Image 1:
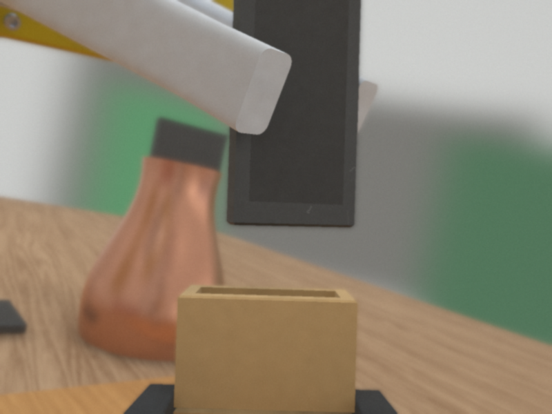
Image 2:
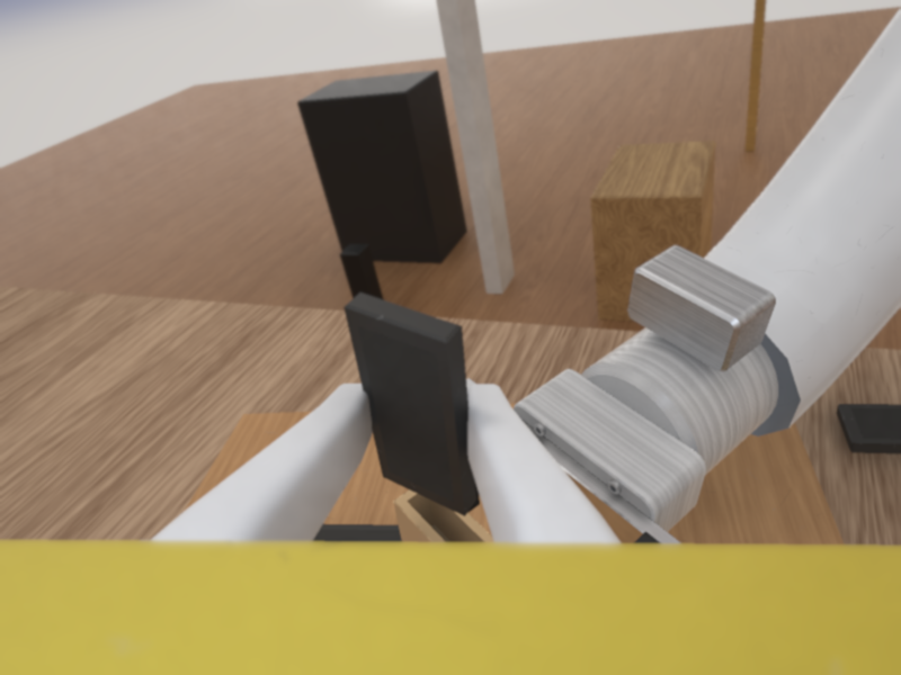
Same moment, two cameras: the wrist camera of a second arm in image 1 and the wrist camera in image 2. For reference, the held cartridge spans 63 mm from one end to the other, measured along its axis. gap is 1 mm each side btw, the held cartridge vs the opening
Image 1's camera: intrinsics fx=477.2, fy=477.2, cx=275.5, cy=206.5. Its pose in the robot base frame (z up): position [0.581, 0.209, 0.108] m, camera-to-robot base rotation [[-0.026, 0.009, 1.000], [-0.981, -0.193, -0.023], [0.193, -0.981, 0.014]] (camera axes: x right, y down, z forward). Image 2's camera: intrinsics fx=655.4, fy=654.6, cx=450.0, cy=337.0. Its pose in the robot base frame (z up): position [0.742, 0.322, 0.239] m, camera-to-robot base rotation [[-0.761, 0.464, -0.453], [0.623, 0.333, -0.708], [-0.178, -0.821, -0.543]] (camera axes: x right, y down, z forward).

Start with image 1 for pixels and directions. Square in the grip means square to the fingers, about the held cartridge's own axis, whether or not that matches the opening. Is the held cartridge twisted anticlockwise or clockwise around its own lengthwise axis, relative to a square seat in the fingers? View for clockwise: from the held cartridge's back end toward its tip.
Clockwise

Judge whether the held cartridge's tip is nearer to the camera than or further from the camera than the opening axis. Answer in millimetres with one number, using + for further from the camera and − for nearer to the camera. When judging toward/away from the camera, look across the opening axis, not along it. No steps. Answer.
1.9

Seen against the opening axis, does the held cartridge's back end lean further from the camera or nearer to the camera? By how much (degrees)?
0 degrees

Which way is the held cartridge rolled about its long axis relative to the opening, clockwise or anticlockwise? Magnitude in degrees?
19 degrees anticlockwise

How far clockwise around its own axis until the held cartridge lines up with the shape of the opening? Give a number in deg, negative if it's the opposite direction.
19
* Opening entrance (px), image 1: (268, 292)
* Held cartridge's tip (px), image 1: (291, 226)
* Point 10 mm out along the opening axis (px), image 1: (269, 244)
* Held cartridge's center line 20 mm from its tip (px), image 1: (294, 133)
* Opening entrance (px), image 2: (447, 524)
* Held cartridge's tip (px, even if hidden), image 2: (428, 489)
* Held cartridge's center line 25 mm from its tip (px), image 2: (419, 430)
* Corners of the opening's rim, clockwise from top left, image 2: (406, 501), (428, 485), (492, 549), (470, 567)
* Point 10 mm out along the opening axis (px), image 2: (445, 504)
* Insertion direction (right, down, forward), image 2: [0.07, 0.76, 0.65]
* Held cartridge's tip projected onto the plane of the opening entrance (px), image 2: (433, 518)
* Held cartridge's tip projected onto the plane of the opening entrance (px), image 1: (289, 291)

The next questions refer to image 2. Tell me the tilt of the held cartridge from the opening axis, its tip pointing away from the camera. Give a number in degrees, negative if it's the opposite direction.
0
